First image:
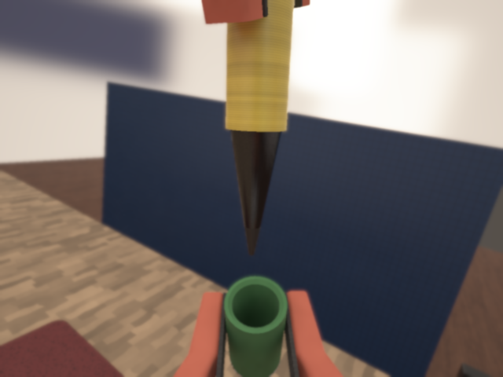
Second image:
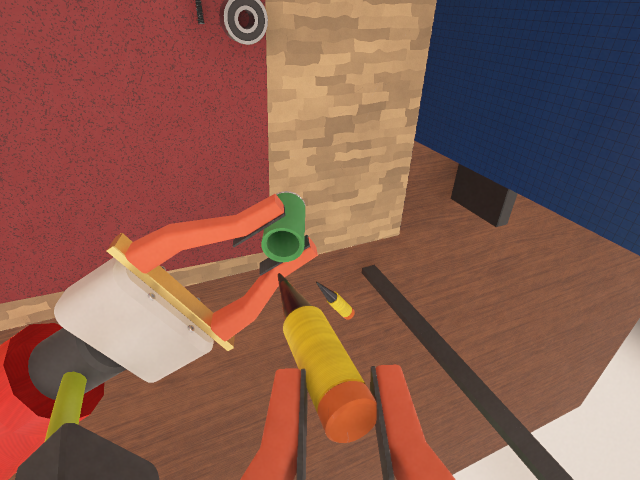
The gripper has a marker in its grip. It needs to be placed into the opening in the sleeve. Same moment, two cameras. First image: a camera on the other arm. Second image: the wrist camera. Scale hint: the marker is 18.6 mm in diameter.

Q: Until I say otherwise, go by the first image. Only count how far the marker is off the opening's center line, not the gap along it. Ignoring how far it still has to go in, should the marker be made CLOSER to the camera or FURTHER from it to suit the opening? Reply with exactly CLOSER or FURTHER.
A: CLOSER
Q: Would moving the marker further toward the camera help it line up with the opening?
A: Yes
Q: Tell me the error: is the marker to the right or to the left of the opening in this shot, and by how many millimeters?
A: To the left, 1.6 millimeters
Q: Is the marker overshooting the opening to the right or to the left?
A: left
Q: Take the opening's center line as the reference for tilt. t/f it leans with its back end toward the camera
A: false
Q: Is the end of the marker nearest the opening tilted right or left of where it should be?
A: left
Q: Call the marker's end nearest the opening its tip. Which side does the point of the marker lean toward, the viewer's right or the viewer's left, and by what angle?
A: The viewer's left, 2°
